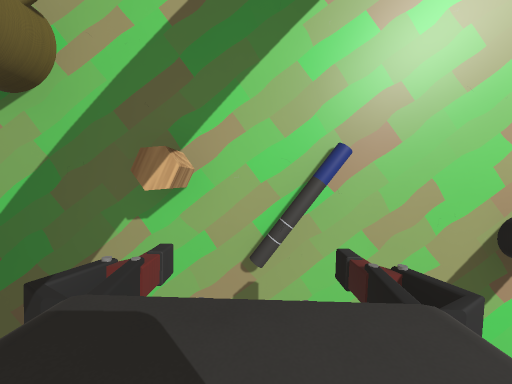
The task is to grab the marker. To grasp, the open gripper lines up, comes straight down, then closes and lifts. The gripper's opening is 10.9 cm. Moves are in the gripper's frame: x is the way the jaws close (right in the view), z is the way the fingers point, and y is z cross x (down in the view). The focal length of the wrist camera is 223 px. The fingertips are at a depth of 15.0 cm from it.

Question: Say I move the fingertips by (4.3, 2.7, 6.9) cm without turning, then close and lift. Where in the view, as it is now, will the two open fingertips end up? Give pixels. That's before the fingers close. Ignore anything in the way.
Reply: (242, 262) and (352, 266)

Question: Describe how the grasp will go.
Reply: It's held firmly, and lifts cleanly.

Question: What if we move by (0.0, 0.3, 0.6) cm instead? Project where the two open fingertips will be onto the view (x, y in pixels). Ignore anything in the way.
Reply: (176, 260) and (332, 264)

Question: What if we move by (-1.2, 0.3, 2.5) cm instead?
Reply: (169, 251) and (308, 255)
